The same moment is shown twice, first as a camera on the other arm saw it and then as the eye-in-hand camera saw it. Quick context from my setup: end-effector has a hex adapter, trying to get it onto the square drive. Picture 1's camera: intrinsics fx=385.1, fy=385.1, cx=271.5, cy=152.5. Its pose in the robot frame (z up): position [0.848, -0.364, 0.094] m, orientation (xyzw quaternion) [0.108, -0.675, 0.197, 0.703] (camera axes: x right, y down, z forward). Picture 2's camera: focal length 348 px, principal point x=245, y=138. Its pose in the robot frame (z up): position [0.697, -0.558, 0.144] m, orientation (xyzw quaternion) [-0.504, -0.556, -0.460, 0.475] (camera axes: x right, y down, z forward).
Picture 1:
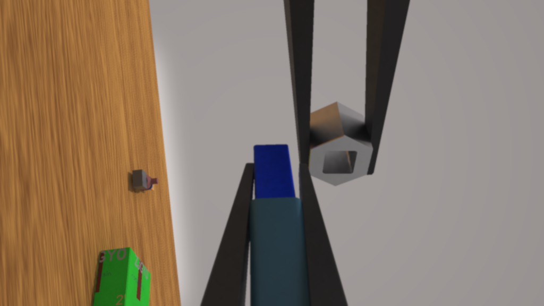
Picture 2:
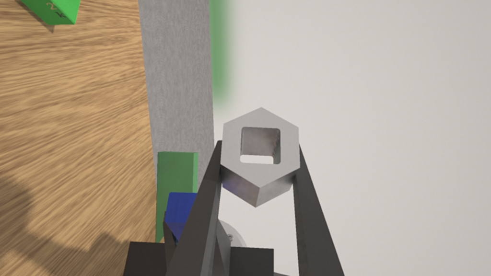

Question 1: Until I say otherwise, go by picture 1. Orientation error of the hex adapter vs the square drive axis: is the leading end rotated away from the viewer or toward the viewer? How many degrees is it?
Away, 4.2 degrees
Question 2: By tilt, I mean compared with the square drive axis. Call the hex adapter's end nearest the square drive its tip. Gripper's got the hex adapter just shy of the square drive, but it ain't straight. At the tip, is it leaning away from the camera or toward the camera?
Away
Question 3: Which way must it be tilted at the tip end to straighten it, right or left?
right
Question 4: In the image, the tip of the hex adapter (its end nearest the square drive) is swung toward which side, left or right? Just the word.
left
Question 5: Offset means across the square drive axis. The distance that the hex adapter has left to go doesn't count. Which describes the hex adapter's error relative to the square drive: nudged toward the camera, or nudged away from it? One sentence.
It's nudged away from the camera.
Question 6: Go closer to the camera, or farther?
Closer.
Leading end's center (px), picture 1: x=339, y=162
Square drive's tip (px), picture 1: x=270, y=158
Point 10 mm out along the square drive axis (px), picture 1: x=269, y=142
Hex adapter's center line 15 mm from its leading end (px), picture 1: x=335, y=139
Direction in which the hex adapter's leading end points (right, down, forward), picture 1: [0.00, 0.67, -0.74]
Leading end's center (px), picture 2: x=256, y=170
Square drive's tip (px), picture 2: x=182, y=207
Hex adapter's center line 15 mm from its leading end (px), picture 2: x=259, y=155
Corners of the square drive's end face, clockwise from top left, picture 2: x=169, y=192, x=199, y=192, x=196, y=223, x=164, y=222
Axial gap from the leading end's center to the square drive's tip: 11 mm
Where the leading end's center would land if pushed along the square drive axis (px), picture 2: x=256, y=182
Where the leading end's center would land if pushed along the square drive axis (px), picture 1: x=344, y=179
